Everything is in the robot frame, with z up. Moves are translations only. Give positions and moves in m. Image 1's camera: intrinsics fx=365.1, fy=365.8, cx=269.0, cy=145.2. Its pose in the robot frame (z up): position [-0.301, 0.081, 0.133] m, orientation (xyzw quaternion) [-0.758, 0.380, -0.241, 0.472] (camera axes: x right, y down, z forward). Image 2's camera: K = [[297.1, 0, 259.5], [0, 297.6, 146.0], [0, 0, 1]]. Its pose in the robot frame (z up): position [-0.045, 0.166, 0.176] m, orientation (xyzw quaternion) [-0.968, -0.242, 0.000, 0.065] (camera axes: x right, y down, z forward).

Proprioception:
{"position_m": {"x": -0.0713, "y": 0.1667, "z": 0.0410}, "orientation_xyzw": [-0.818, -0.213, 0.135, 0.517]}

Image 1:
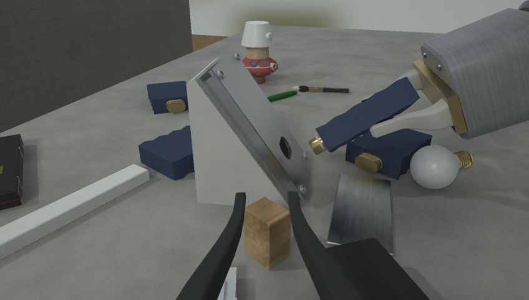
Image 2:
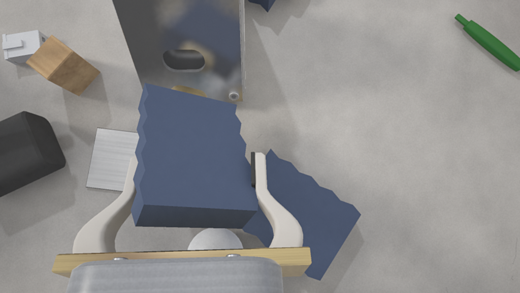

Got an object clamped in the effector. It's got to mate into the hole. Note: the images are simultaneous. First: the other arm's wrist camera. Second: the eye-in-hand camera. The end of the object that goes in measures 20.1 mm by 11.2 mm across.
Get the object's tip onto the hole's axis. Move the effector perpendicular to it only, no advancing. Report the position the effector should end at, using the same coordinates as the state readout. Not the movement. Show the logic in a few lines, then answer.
Now at {"x": -0.0713, "y": 0.1667, "z": 0.0410}
Move by {"x": -0.0053, "y": 0.0043, "z": 0.0092}
x: -0.0713 - 0.0053 = -0.0766
y: 0.1667 + 0.0043 = 0.1710
z: 0.0410 + 0.0092 = 0.0502
Answer: {"x": -0.0766, "y": 0.1710, "z": 0.0502}
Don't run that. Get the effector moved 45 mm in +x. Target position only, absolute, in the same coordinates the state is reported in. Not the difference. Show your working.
Now at {"x": -0.0713, "y": 0.1667, "z": 0.0410}
Move by {"x": 0.0450, "y": 0.0000, "z": 0.0000}
x: -0.0713 + 0.0450 = -0.0263
y: 0.1667 + 0.0000 = 0.1667
z: 0.0410 + 0.0000 = 0.0410
Answer: {"x": -0.0263, "y": 0.1667, "z": 0.0410}
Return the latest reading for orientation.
[-0.818, -0.213, 0.135, 0.517]
